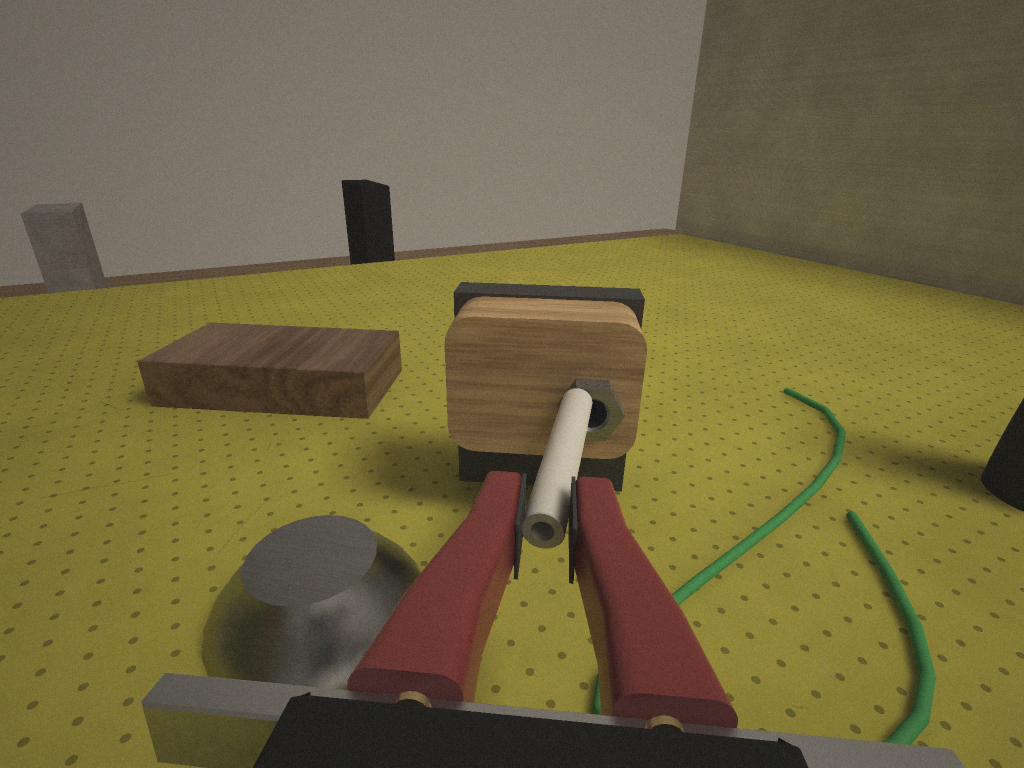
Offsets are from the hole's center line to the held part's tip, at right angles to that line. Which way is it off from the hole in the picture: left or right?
Left

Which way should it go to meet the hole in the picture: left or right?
Right

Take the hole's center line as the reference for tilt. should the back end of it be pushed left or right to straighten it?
right

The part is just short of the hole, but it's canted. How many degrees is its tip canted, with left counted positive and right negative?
-7.3°

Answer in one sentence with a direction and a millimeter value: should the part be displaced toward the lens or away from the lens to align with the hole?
It should be displaced 6.4 mm away from the lens.

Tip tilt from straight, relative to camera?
1.8° away from the camera.
